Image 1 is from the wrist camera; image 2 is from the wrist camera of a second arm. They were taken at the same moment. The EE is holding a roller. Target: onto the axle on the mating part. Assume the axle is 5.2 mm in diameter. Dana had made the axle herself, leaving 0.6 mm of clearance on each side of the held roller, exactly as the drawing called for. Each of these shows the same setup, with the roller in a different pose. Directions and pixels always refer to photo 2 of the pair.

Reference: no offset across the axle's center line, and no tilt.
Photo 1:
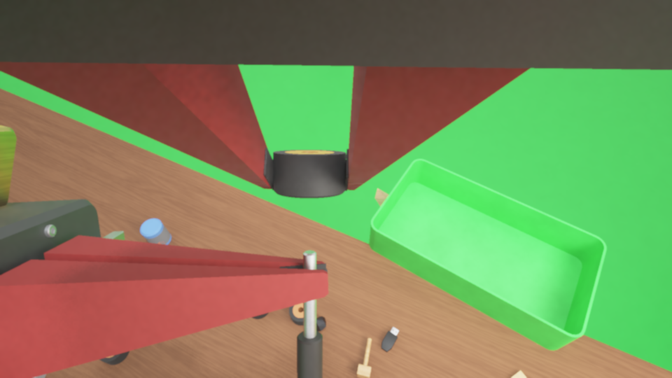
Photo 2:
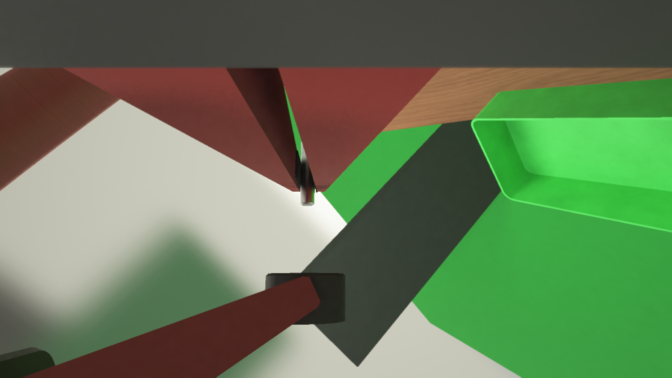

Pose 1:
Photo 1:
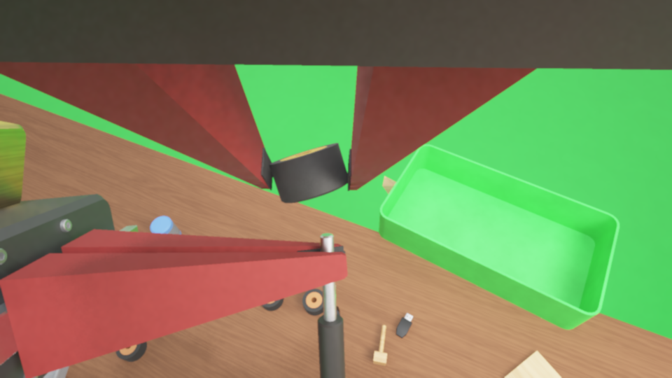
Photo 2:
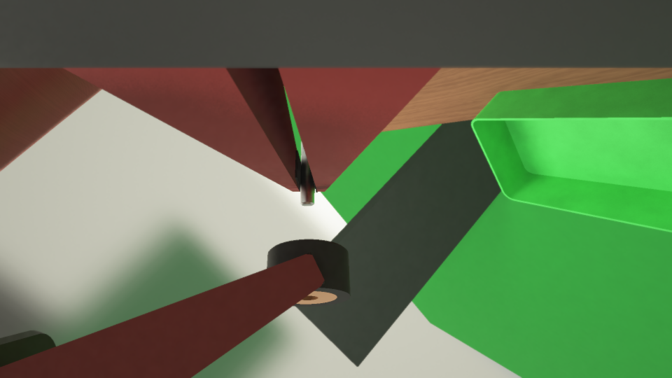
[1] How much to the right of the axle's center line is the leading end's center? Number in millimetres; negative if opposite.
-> +0.7
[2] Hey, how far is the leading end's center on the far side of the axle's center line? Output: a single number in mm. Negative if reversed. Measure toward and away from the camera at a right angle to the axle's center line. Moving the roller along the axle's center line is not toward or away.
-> -3.4
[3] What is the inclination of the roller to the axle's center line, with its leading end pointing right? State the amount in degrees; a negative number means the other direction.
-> -1
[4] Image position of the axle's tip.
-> (307, 205)
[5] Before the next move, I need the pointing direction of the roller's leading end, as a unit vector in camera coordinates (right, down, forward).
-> [-0.03, -0.88, 0.48]

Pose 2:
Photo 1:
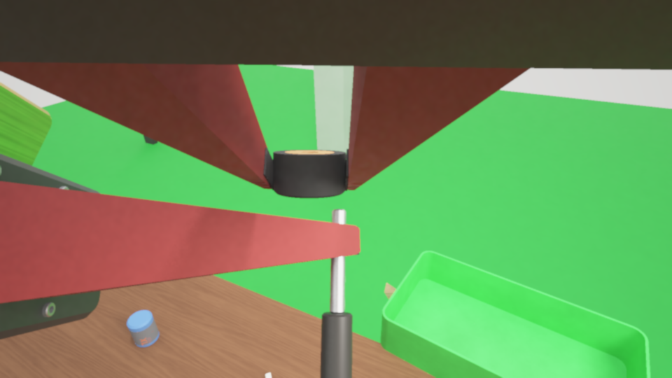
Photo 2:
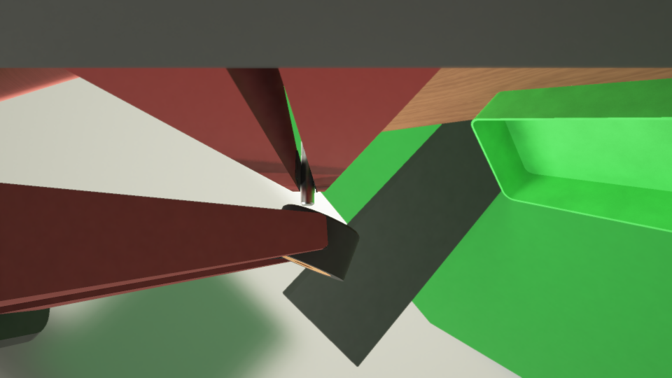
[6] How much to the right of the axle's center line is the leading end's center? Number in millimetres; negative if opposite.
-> +5.0
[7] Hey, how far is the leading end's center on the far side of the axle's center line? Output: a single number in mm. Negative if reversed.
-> -10.8
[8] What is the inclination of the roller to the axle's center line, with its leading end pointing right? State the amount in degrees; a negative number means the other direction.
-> +22
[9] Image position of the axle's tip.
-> (307, 205)
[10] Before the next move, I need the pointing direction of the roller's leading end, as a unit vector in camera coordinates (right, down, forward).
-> [0.37, -0.89, 0.27]

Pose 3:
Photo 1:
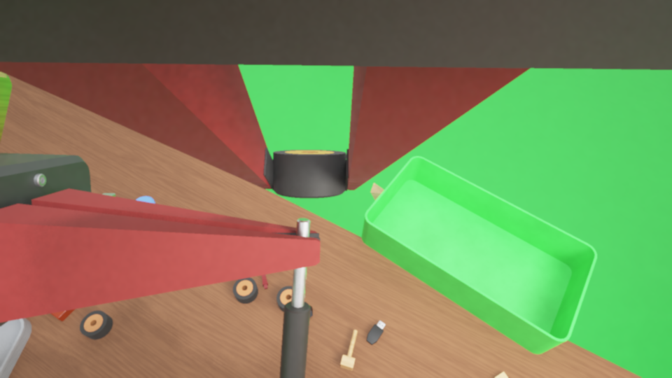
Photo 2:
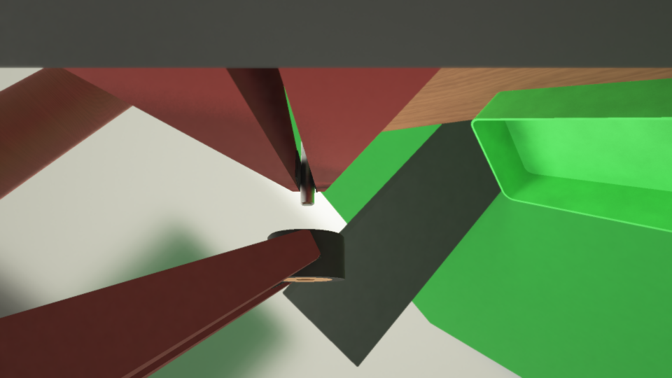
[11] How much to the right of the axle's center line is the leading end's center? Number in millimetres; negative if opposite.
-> -0.1
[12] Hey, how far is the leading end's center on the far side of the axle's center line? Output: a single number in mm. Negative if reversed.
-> +1.6
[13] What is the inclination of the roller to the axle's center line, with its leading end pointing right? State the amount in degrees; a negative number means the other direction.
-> 0
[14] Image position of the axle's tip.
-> (307, 205)
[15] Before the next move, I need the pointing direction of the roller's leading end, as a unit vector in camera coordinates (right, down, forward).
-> [-0.01, -0.95, 0.31]
